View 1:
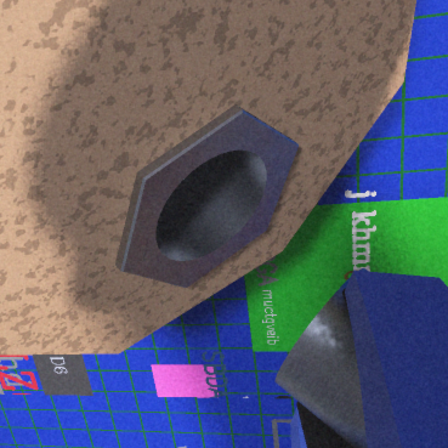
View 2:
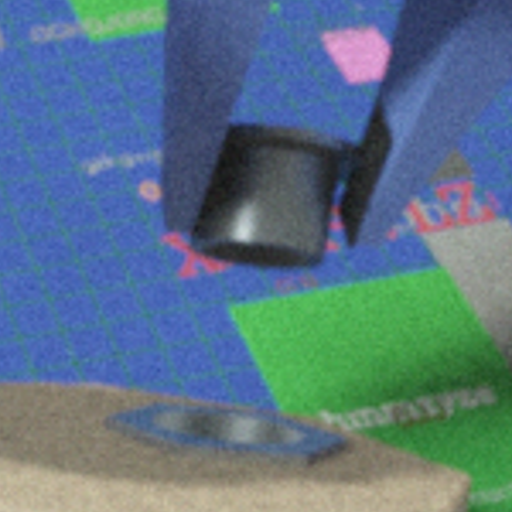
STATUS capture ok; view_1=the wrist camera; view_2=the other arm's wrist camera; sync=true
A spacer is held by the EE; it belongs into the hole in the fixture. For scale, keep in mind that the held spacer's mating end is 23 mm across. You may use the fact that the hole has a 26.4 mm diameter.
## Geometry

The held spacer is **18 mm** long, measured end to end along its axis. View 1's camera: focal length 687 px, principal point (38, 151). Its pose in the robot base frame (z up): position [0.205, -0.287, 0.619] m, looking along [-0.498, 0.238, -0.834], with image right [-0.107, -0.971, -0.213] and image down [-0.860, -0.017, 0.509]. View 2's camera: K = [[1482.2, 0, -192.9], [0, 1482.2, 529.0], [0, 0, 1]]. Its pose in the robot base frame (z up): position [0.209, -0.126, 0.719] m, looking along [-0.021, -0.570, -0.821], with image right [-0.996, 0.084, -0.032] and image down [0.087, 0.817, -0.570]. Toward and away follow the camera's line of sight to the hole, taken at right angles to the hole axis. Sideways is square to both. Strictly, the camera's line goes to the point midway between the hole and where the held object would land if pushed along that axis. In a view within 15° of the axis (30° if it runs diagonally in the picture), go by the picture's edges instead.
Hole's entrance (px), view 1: (212, 207)
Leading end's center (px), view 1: (320, 326)
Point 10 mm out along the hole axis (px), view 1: (247, 239)
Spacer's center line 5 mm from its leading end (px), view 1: (349, 347)
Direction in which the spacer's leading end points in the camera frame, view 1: [-0.66, -0.52, 0.53]
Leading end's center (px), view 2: (255, 255)
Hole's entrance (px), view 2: (226, 427)
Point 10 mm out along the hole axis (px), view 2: (234, 372)
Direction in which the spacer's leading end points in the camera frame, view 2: [-0.17, 0.99, 0.02]
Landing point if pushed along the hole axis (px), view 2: (228, 430)
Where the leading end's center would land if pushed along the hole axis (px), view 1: (199, 211)
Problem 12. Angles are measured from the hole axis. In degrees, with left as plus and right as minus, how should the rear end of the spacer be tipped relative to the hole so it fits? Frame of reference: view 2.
+2°
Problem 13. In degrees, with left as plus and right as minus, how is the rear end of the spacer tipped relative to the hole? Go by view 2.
-2°
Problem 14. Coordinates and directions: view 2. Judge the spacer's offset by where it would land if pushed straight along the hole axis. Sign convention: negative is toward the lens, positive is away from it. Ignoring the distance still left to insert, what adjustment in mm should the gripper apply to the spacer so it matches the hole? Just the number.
3
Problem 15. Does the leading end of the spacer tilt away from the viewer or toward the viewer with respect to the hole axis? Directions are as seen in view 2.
Toward
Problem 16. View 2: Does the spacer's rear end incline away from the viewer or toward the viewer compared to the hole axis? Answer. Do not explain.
Away
